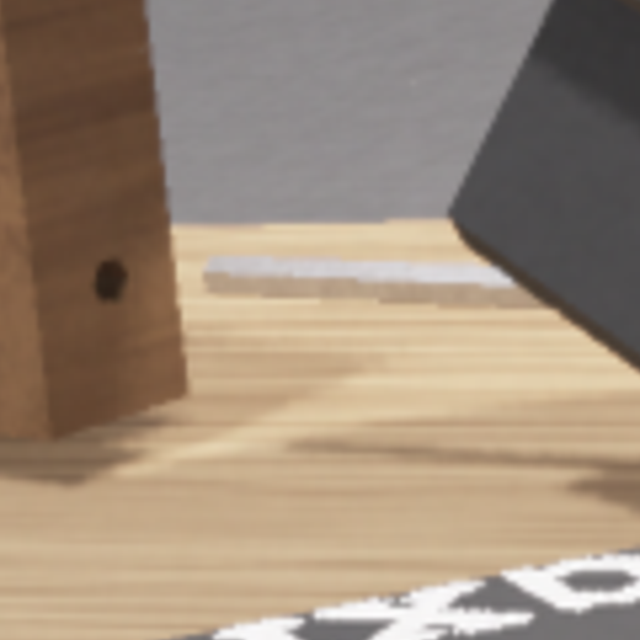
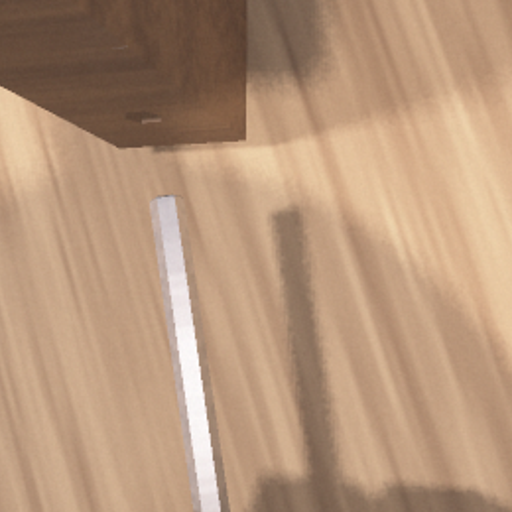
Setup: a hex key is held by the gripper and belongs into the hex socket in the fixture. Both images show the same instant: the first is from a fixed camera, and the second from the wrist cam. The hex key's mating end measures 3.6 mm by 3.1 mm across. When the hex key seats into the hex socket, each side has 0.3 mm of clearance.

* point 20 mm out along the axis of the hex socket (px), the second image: (139, 306)
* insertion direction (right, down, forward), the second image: [0.00, -1.00, 0.08]
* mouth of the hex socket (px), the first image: (111, 282)

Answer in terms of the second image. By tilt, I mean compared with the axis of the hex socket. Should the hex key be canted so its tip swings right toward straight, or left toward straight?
Right

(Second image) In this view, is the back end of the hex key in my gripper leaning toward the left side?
No
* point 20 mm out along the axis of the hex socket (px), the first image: (286, 297)

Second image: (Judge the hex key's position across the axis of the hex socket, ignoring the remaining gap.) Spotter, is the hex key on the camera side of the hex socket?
Yes

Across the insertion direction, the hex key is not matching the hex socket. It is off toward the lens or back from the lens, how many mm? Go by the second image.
Toward the lens, 1.7 mm.
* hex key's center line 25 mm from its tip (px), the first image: (475, 286)
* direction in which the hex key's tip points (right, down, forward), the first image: [-0.82, -0.06, 0.57]

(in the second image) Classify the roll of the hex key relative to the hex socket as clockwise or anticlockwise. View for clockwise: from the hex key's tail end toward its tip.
clockwise

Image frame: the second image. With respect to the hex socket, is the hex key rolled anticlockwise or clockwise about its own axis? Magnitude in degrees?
clockwise, 20.2°
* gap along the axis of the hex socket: 8.9 mm
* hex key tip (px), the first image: (212, 275)
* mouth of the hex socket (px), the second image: (143, 117)
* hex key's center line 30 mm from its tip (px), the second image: (208, 490)
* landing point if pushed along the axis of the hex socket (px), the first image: (136, 269)
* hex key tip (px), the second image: (166, 198)

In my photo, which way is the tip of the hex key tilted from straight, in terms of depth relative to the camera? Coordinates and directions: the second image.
Away from the camera
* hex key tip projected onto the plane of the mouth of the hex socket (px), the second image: (167, 114)

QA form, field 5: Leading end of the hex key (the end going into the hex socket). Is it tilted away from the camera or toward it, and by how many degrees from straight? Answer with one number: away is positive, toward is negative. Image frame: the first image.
-9.4°

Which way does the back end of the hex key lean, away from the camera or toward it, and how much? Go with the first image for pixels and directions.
Away from the camera, 9.4 degrees.
